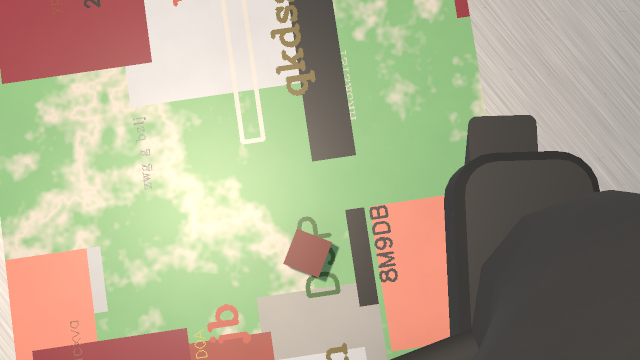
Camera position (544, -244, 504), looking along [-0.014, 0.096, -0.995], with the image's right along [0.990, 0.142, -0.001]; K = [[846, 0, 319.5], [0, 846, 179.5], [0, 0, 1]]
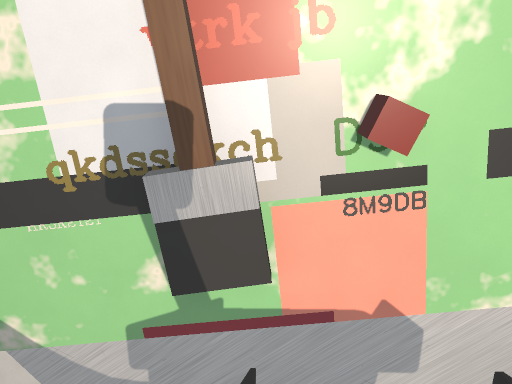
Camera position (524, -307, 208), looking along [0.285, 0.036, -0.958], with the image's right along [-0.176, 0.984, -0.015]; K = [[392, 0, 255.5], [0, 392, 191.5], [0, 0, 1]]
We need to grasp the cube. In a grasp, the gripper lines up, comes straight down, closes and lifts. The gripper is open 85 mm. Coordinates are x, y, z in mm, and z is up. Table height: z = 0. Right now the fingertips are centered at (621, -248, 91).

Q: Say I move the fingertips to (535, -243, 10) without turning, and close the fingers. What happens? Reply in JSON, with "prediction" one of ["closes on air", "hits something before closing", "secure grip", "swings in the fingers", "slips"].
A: {"prediction": "secure grip"}

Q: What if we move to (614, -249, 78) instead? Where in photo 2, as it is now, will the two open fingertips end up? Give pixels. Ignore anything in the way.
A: (258, 338) and (478, 340)

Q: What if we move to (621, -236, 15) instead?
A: (280, 279) and (436, 281)

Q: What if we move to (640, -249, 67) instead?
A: (248, 373) and (444, 375)

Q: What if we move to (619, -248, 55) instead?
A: (258, 315) and (448, 317)
